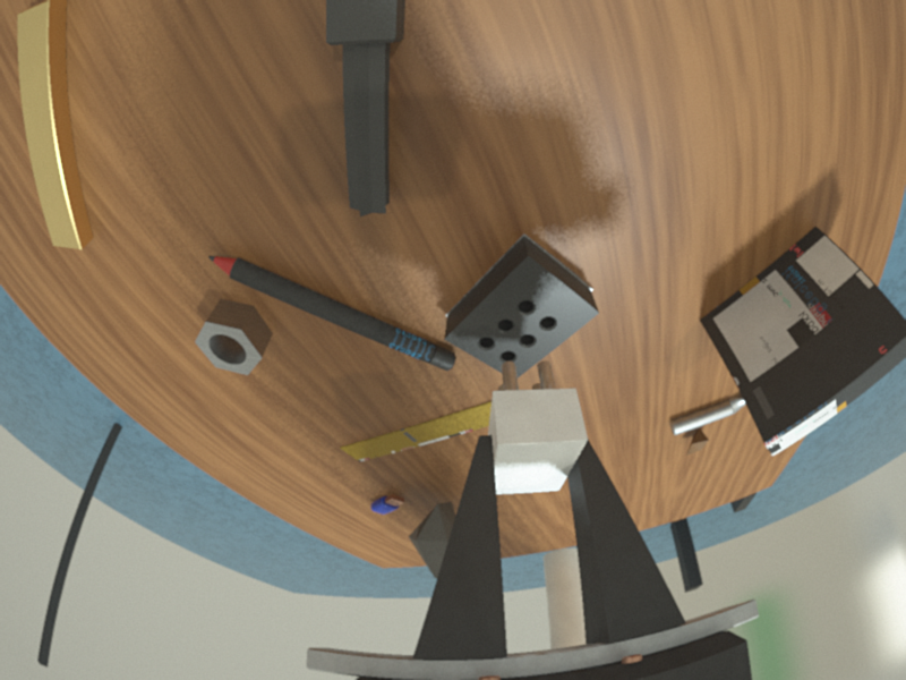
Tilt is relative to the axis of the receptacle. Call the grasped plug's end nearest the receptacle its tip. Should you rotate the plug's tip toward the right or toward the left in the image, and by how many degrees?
Toward the right, 3°

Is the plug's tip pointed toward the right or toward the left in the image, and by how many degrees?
Toward the left, 3°

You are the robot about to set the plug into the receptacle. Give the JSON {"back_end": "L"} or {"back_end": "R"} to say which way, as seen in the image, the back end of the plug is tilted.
{"back_end": "R"}

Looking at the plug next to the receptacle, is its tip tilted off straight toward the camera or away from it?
Its tip is tilted off toward the camera.

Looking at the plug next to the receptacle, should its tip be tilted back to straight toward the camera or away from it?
Its tip should be tilted back away from the camera.

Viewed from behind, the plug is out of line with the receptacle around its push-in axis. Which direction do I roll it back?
Clockwise
